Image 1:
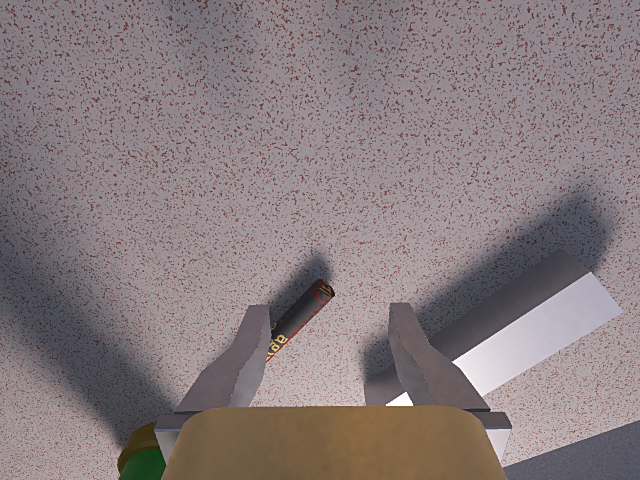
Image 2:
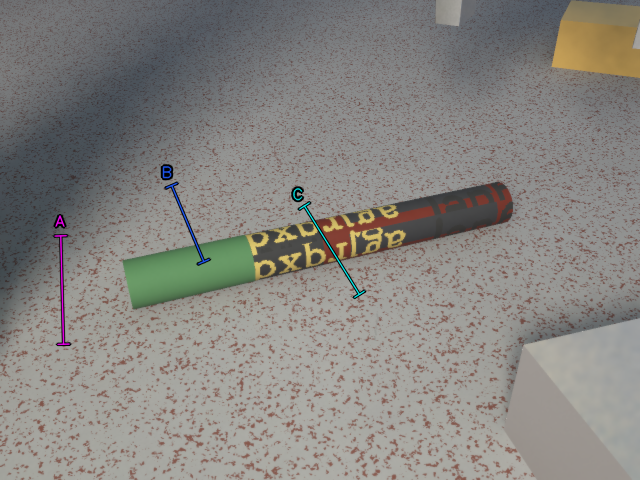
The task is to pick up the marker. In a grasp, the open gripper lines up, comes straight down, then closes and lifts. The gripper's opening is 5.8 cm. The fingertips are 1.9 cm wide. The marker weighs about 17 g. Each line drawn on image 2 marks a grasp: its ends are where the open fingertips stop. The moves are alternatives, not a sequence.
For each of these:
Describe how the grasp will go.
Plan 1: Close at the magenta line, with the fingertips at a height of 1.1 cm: The fingers miss it, and close on air.
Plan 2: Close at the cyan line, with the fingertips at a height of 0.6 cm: It's held firmly, and lifts cleanly.
